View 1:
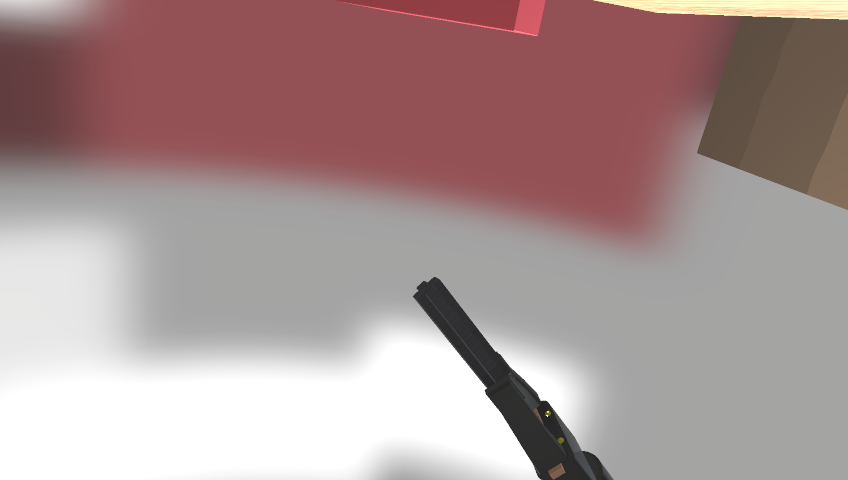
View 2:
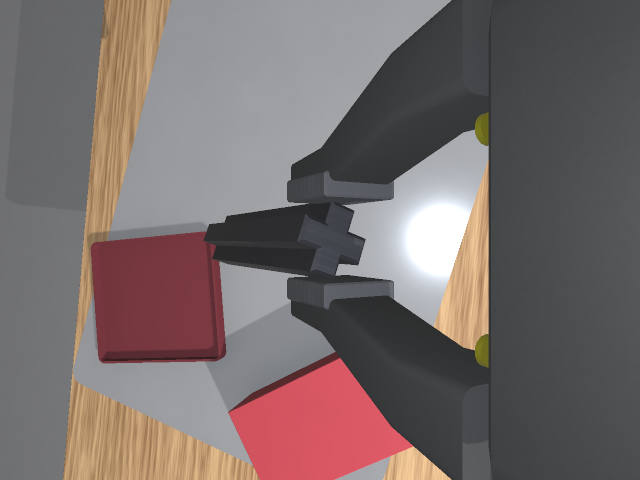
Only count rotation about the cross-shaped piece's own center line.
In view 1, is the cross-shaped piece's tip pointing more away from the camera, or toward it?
Toward
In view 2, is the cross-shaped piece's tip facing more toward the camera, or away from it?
Away
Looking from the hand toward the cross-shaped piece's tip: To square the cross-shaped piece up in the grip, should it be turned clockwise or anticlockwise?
Anticlockwise
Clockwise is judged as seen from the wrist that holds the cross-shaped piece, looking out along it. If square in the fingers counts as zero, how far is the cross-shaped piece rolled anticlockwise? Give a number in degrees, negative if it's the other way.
-19
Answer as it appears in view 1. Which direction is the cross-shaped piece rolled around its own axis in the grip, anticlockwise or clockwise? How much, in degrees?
Anticlockwise, 19 deg
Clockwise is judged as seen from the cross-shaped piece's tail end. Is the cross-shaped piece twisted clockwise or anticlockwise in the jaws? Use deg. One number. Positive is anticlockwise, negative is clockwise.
-19
